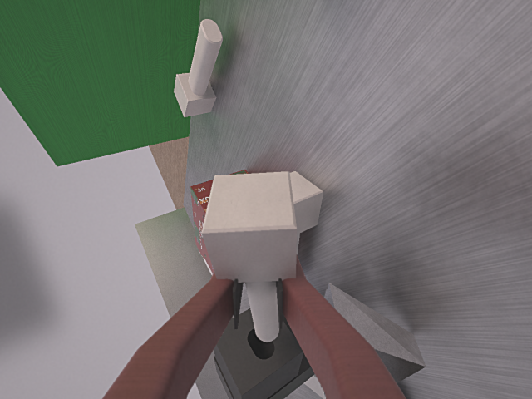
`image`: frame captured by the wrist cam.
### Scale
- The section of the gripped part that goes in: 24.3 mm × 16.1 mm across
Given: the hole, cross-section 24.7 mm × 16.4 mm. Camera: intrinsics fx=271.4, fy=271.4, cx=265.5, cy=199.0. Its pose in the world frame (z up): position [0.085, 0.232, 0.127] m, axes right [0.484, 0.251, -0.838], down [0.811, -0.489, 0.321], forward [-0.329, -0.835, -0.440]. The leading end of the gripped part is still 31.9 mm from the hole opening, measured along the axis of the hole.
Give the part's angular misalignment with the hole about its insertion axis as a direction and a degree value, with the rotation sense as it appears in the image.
clockwise 33 deg

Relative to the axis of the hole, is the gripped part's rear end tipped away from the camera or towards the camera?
towards

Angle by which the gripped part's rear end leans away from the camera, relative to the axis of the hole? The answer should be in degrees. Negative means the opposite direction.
-3

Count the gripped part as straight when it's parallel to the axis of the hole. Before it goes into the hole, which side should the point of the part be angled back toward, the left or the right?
It should be angled back toward the left.

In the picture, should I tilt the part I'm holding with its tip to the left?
Yes

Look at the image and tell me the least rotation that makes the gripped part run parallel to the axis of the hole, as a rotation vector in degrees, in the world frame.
[-6, -3, 0]

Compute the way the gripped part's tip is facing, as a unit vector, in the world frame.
[0.41, -0.90, -0.11]

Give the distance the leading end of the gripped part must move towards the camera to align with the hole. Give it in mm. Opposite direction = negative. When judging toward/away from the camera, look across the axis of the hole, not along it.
-1

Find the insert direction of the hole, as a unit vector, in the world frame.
[0.41, -0.91, 0.00]
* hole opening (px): (260, 342)
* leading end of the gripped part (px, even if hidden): (267, 323)
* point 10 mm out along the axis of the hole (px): (261, 336)
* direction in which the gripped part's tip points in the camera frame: [0.06, 0.74, 0.67]
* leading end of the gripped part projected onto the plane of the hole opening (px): (265, 344)
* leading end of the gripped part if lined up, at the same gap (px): (261, 321)
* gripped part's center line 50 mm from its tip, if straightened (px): (270, 280)
